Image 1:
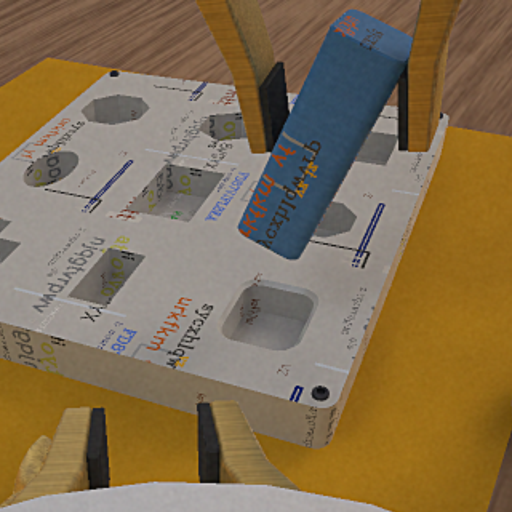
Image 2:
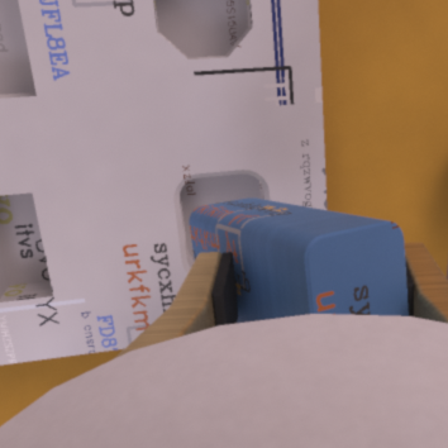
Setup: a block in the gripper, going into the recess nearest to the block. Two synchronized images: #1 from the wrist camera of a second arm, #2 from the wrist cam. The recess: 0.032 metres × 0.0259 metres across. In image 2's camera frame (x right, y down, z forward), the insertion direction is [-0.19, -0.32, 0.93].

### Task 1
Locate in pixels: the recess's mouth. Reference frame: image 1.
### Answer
[268, 312]

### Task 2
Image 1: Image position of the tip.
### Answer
[276, 229]

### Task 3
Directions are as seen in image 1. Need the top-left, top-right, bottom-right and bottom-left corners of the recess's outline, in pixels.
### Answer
[248, 278], [318, 294], [290, 351], [215, 332]

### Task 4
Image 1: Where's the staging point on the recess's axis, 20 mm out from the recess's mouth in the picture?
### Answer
[271, 264]

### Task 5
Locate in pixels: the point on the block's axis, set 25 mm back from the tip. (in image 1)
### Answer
[312, 159]

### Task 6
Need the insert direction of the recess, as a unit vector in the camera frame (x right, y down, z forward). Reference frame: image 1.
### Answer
[0.06, 0.70, 0.71]

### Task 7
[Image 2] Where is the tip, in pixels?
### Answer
[232, 252]

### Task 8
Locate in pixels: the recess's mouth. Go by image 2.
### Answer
[225, 227]

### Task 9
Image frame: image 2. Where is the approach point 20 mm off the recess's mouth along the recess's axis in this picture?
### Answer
[229, 248]

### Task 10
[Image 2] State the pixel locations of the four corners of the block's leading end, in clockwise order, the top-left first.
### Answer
[188, 209], [260, 197], [271, 291], [202, 308]

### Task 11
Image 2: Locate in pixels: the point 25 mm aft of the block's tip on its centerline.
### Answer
[273, 268]

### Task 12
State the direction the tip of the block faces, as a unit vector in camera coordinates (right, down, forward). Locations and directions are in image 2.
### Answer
[-0.50, -0.13, 0.86]

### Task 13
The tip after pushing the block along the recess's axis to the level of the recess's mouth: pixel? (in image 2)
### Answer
[225, 218]

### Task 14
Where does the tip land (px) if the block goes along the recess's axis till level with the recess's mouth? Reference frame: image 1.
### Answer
[271, 308]

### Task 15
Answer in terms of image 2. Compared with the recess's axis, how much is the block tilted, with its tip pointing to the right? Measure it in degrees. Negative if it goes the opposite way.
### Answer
-20

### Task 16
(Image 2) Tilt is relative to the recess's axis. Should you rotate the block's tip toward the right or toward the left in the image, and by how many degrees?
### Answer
Toward the right, 20°

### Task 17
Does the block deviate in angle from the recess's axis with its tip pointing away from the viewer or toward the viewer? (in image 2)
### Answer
away

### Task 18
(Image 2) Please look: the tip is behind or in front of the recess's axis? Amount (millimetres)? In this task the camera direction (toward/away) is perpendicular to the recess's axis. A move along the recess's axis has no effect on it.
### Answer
2.6 mm in front

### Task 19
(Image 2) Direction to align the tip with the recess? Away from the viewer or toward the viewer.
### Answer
away
